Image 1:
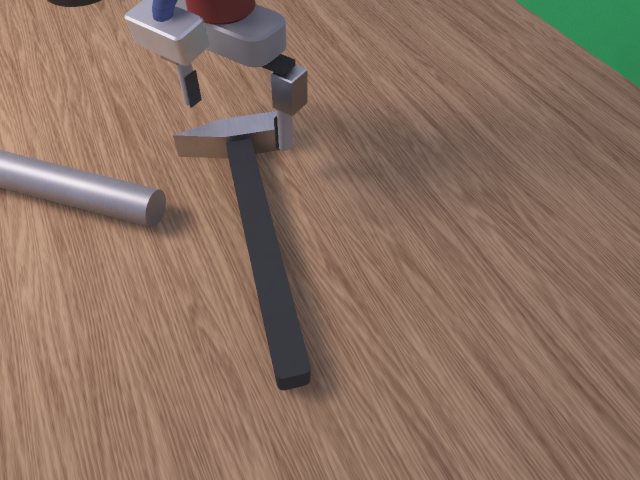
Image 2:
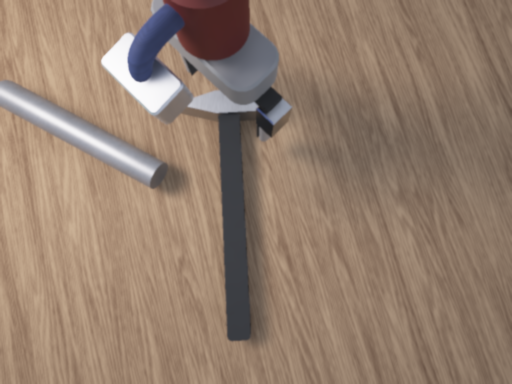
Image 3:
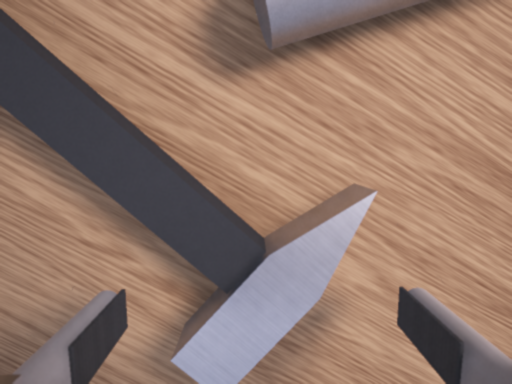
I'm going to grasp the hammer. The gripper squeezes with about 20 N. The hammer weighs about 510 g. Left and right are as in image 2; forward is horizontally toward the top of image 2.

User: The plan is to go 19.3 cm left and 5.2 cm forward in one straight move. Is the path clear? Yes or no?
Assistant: Yes
